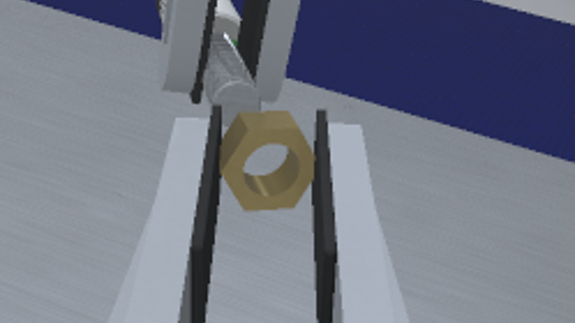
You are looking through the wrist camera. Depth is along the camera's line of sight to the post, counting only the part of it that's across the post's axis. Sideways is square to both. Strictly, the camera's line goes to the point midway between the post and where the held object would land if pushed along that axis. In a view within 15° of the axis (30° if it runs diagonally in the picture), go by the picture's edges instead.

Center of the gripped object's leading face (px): (260, 150)
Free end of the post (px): (237, 105)
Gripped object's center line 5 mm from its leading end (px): (268, 164)
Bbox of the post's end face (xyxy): [212, 81, 261, 128]
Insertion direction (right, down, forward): [-0.22, -0.40, 0.89]
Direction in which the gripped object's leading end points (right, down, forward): [-0.27, -0.43, 0.86]
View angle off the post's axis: 22 deg
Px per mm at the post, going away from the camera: 6.1
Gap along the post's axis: 8 mm
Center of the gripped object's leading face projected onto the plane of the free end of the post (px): (251, 129)
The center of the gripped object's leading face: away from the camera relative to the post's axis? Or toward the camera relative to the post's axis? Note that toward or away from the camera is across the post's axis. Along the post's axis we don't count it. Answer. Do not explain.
Away
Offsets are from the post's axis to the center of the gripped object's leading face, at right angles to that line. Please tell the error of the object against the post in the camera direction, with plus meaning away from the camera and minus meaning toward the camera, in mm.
+5 mm
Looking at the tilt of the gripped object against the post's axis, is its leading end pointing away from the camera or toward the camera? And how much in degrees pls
Toward, 3 deg
